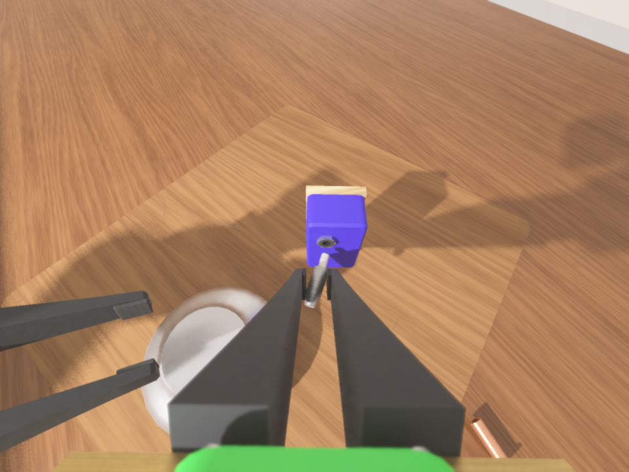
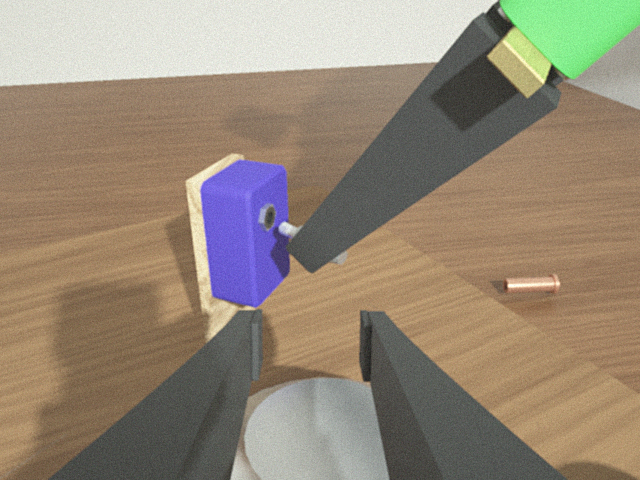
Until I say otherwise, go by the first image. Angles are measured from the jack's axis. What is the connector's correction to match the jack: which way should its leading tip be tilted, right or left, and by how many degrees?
Left, 17 degrees

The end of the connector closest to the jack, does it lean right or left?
It leans right.

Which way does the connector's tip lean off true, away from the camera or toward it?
Toward

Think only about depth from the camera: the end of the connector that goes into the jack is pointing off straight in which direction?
Toward the camera

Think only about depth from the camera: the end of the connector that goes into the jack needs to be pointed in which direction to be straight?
Away from the camera

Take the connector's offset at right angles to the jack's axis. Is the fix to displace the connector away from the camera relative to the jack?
No
